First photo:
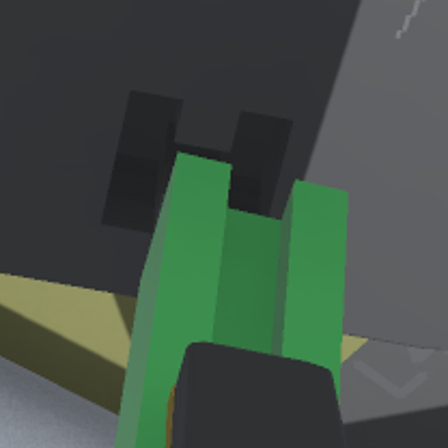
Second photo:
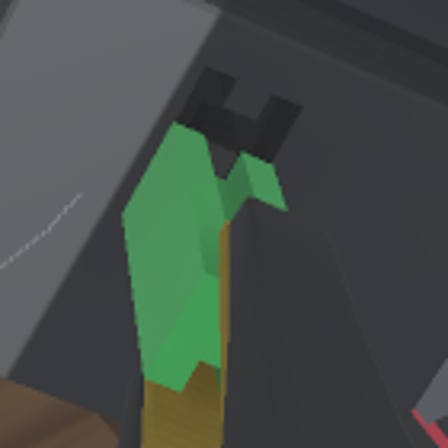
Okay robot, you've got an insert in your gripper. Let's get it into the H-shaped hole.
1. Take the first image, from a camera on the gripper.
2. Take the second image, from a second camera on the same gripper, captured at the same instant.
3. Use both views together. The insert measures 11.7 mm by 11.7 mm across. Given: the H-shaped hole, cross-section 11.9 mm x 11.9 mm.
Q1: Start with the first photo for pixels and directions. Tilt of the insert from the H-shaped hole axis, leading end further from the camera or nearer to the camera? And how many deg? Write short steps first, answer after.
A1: Leading end at [242, 237]
10 mm back along its center line: [232, 339]
If it were straight, that would be at [239, 330]
The difference has a component of 9.7 px further from the camera
At about 12.54 px/mm, that's 9.7 / 12.54 = 0.8 mm
Its rear end leans asin(0.8 / 10) = 5° that way, so its leading end points nearer to the camera
Final answer: Nearer, 5 deg
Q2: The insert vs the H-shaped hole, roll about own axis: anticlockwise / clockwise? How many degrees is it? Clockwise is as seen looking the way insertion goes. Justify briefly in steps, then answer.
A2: Across its leading end, its midline runs from [158, 217] to [325, 256]
Matched to the H-shaped hole, that would run from [158, 220] to [326, 254]
So it's rolled about 2° clockwise
Final answer: Clockwise, 2 deg
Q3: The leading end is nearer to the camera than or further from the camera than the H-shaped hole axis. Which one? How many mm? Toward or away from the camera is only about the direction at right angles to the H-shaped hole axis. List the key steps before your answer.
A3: The first photo: leading end at [242, 237], H-shaped hole at [195, 173]
The second photo: leading end at [197, 189], H-shaped hole at [230, 130]
Let g be the gap along the axis, d the offset away from the first photo's camera, and s the offset to the right in the first photo
s ≈ 3.5 mm
In the first photo it looks 4.1 mm out along the axis: 0.56 g + 0.83 d - 0.02 s = 4.1
In the second photo it looks 5.8 mm out along the axis: 0.48 g - 0.81 d - 0.33 s = 5.8
Solving: g = 10.7 mm, d = -2.2 mm
Final answer: Nearer, 2.2 mm
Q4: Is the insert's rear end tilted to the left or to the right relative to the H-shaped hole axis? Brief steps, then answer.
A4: Leading end at [242, 237]
10 mm back along its center line: [232, 339]
If it were straight, that would be at [239, 330]
The difference has a component of 7.1 px to the left
At about 15.65 px/mm, that's 7.1 / 15.65 = 0.5 mm
Its rear end leans asin(0.5 / 10) = 3° that way, so its leading end points to the right
Final answer: Left
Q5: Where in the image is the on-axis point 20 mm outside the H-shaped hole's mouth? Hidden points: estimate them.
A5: [184, 349]
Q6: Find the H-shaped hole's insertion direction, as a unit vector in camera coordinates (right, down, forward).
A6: [0.01, -0.45, 0.89]
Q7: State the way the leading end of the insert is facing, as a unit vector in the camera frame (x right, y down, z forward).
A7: [0.06, -0.51, 0.86]
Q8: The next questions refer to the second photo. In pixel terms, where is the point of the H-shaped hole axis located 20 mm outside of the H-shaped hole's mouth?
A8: [240, 225]
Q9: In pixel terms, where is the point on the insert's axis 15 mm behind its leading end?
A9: [212, 258]
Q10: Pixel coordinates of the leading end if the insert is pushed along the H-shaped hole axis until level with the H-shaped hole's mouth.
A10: [194, 140]
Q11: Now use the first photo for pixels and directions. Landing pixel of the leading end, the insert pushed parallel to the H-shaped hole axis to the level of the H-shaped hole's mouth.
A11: [245, 148]
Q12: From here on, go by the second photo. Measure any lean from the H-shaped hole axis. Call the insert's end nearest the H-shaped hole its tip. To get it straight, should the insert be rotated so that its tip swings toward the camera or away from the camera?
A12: Toward the camera
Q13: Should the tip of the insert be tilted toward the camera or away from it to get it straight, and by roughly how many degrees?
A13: Toward the camera, 3°
